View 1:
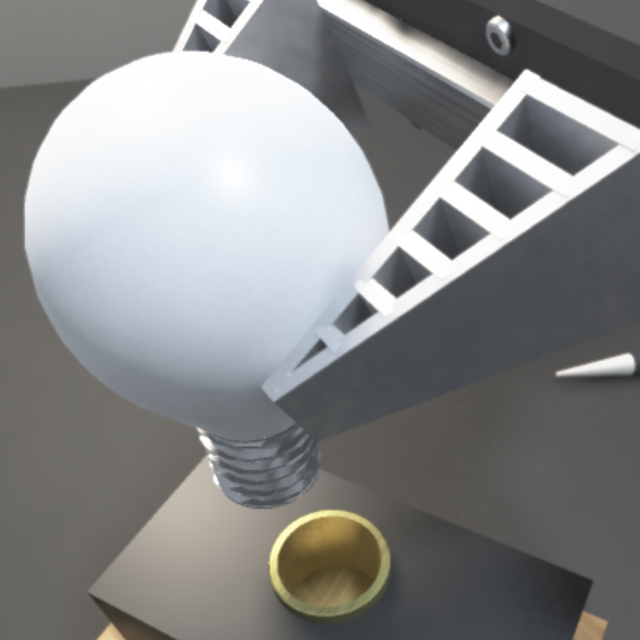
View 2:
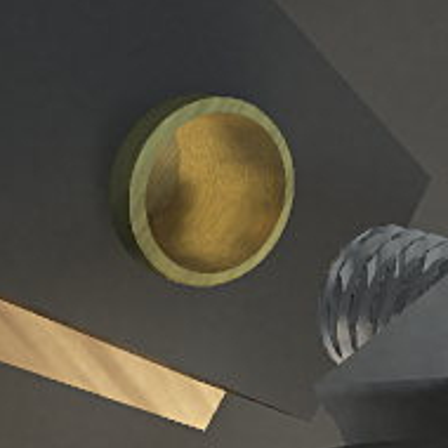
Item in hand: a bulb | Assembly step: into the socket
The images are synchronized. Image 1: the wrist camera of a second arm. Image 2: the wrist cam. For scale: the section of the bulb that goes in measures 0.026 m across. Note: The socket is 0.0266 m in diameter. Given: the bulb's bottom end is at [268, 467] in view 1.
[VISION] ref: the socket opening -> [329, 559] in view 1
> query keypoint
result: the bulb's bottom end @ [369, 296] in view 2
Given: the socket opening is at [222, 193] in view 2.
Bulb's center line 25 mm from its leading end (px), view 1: [252, 396]
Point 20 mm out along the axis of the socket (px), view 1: [322, 514]
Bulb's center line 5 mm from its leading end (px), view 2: [392, 303]
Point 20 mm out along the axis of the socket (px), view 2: [317, 218]
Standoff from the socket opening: 21.2 mm
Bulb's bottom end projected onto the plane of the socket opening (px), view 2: [275, 269]
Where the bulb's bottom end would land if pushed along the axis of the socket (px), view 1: [280, 517]
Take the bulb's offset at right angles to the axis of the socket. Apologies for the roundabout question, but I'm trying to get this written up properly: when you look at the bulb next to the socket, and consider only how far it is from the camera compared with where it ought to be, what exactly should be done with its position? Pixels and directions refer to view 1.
Move it closer to the camera
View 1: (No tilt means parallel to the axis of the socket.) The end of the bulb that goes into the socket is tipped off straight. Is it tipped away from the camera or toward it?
away
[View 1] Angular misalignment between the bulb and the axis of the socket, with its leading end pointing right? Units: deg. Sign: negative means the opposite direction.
-1
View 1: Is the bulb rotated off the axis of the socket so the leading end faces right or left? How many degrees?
Left, 1 deg
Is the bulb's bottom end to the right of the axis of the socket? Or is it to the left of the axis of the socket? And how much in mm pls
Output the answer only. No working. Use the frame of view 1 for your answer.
Left, 10.0 mm
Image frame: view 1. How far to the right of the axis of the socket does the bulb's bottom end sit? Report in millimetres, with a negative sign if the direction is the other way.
-10.0
